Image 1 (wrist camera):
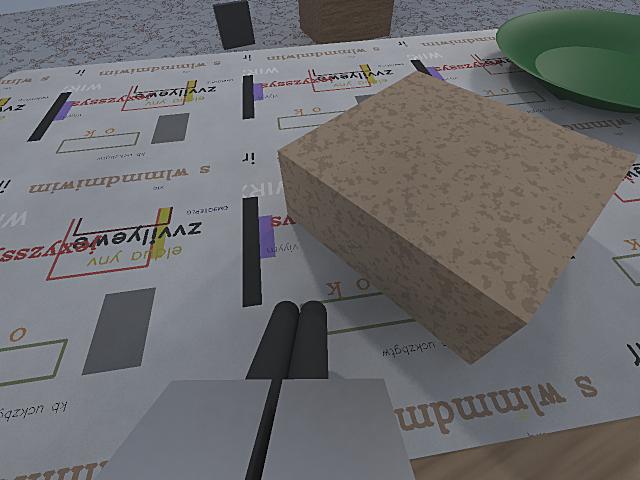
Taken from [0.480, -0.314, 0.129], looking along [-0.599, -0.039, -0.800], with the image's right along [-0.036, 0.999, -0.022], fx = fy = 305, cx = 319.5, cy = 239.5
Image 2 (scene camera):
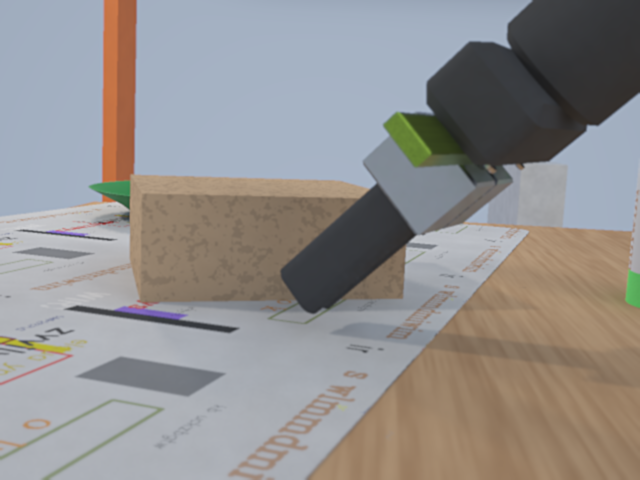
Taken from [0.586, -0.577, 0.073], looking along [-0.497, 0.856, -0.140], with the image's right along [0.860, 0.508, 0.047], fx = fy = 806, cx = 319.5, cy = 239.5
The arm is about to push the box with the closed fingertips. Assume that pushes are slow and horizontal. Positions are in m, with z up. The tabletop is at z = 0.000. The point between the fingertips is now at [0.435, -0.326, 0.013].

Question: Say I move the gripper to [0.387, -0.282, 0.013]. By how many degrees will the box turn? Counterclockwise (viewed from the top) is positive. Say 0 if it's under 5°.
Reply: 0
